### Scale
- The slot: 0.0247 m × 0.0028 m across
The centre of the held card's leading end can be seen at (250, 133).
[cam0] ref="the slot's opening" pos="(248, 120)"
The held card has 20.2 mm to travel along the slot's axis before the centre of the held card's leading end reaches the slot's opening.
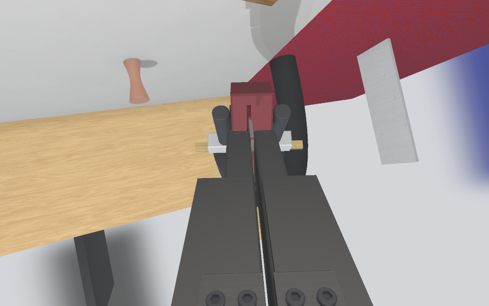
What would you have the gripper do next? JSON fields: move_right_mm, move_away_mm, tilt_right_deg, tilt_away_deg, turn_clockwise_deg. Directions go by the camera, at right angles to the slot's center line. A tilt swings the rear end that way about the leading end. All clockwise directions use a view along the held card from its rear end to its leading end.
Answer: {"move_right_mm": 0.0, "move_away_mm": 0.0, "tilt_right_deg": 0, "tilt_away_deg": 0, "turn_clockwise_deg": 0}
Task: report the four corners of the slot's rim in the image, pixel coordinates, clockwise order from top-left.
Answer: (246, 105), (250, 105), (250, 135), (247, 135)
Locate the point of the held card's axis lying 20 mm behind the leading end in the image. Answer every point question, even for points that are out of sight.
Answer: (251, 147)
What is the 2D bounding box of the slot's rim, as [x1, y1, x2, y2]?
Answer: [246, 105, 250, 135]
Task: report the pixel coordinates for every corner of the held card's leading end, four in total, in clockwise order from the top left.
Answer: (248, 116), (251, 116), (251, 148), (248, 148)
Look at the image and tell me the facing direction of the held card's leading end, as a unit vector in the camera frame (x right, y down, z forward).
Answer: [-0.02, -0.51, 0.86]
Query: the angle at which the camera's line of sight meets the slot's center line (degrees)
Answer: 24°
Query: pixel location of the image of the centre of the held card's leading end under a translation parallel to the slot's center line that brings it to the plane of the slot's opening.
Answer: (248, 120)
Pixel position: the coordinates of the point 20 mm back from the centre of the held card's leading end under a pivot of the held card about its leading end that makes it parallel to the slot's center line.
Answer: (251, 147)
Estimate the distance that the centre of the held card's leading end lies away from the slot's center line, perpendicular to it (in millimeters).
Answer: 0 mm
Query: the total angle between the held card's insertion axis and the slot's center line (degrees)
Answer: 0°
